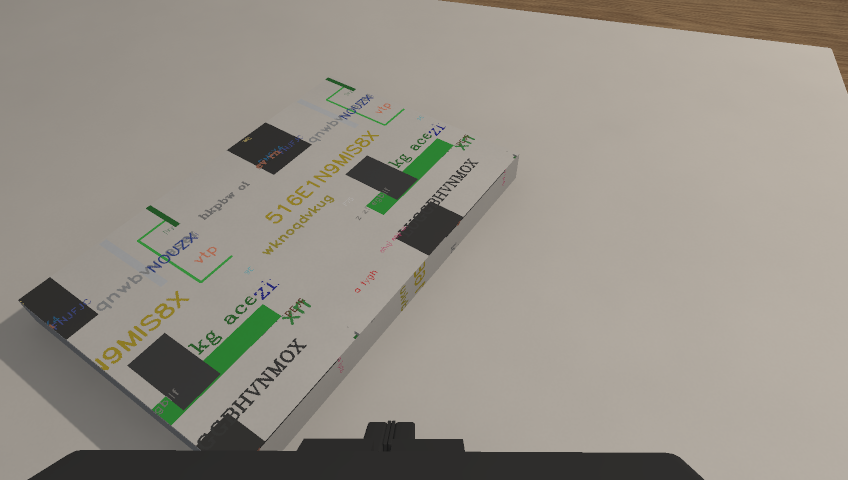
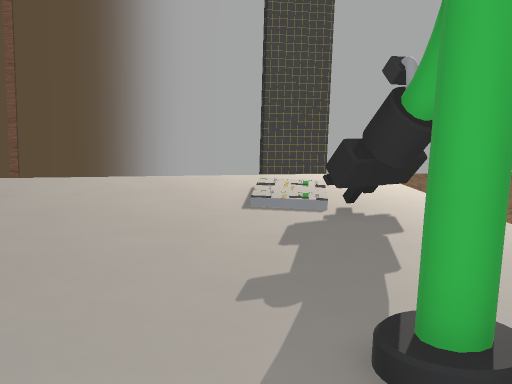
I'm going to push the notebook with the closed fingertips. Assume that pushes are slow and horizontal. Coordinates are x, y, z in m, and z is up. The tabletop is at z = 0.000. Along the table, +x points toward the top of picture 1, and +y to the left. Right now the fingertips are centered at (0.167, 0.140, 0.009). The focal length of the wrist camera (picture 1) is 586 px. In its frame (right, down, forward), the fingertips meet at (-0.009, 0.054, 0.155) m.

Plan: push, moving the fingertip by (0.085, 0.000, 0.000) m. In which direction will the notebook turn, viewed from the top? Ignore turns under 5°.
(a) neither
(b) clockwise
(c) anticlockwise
c
